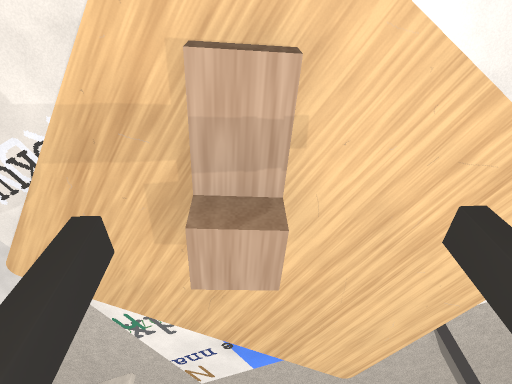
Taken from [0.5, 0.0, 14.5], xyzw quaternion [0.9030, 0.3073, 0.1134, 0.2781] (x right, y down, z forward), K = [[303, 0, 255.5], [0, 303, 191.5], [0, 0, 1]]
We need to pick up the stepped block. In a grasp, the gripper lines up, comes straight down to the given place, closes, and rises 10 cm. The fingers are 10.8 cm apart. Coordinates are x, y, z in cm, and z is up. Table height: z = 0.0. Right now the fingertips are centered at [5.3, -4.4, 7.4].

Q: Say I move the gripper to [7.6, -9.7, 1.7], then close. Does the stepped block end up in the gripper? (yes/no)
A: yes

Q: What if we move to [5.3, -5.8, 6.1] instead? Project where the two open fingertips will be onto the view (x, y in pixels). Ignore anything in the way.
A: [106, 233] and [398, 224]

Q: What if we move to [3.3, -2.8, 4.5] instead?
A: [102, 122] and [415, 116]

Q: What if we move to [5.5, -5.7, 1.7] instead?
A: [142, 171] and [364, 166]

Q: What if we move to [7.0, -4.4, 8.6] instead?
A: [145, 288] and [502, 277]

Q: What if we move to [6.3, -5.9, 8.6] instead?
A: [102, 305] and [445, 294]

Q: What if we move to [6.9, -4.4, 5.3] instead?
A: [166, 216] and [442, 209]

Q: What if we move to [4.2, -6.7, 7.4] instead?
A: [47, 261] and [371, 251]

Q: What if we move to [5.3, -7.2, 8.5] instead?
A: [60, 309] and [393, 298]
